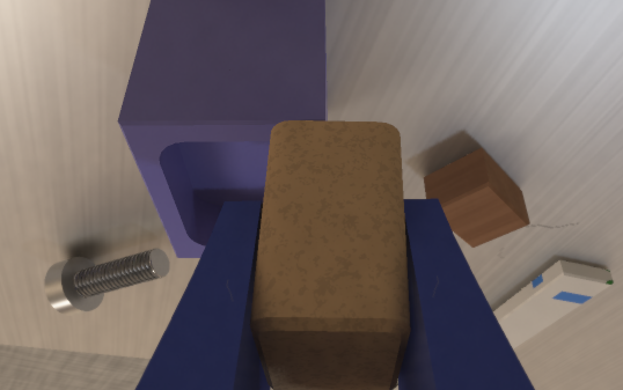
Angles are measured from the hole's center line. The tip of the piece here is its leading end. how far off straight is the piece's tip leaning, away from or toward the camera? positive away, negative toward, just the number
-1.6°
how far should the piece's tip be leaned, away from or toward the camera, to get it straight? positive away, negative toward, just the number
+1.6°
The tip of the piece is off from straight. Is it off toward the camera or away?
toward
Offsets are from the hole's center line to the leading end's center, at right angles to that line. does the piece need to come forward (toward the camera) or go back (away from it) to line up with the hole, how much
back, 9 mm
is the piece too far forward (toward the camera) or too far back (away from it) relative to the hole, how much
too far forward, 9 mm
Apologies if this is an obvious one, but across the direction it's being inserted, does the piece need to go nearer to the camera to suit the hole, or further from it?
further
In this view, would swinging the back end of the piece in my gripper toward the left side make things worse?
Yes
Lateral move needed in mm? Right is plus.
-13 mm
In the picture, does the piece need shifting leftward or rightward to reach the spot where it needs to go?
It needs shifting leftward.
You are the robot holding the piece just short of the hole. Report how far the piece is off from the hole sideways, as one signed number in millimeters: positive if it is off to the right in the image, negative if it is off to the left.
+13 mm
